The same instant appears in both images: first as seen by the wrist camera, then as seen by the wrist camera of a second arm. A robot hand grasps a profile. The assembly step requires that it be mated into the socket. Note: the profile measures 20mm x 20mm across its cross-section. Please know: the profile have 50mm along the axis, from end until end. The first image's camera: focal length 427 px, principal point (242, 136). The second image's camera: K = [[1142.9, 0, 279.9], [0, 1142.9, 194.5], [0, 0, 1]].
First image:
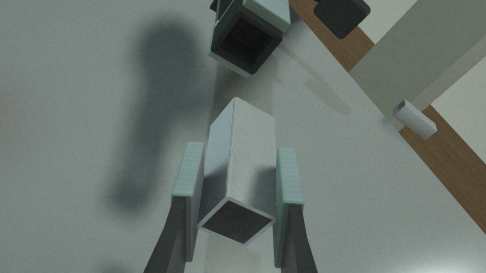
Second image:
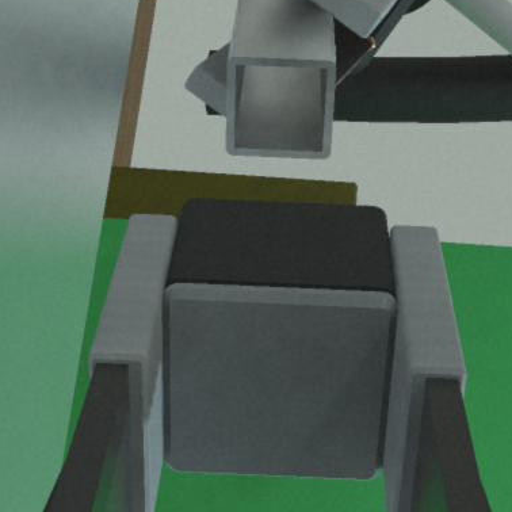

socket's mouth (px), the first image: (246, 44)
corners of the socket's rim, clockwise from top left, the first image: (240, 18), (274, 40), (251, 68), (218, 48)
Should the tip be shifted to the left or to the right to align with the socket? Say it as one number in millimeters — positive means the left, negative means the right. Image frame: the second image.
-1.7
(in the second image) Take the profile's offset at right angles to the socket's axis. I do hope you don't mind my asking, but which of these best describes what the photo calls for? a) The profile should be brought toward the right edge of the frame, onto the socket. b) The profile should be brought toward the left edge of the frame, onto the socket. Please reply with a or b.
a
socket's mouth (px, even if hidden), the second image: (280, 288)
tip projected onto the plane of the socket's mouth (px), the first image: (246, 48)
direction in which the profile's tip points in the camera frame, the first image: [0.04, -0.67, 0.74]
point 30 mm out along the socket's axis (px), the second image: (285, 190)
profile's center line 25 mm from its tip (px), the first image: (239, 166)
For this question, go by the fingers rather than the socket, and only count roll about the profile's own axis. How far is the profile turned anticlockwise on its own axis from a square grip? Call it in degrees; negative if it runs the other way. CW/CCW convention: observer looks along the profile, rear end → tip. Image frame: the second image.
-30.7
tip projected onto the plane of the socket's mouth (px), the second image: (269, 277)
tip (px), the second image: (279, 109)
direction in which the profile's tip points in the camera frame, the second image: [-0.02, 0.46, -0.89]
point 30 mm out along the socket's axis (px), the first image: (243, 77)
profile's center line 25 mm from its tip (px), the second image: (282, 60)
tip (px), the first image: (242, 123)
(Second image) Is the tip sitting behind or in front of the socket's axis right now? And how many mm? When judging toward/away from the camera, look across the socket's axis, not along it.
1.6 mm in front
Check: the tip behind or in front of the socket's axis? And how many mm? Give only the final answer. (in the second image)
1.6 mm in front
